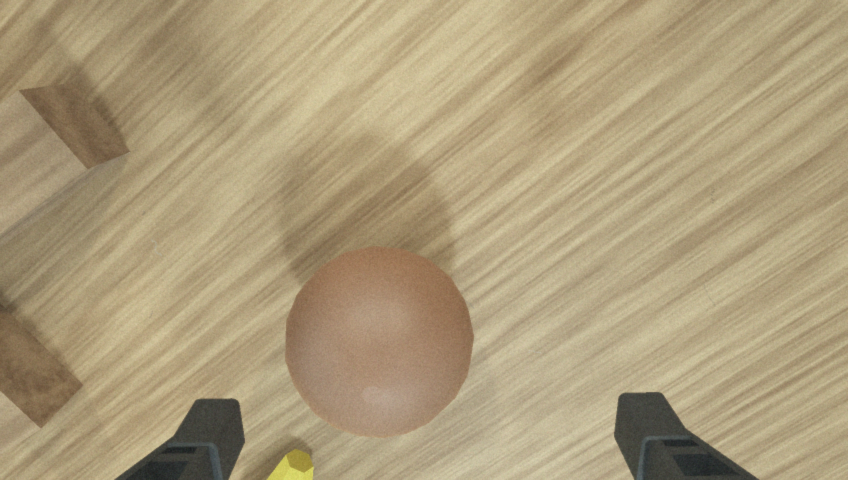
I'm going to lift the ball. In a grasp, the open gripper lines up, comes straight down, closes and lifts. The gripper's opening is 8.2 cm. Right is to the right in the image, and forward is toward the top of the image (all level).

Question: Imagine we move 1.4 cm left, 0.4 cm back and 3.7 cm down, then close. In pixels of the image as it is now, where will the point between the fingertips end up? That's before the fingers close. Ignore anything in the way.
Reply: (380, 345)

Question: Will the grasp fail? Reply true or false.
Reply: false
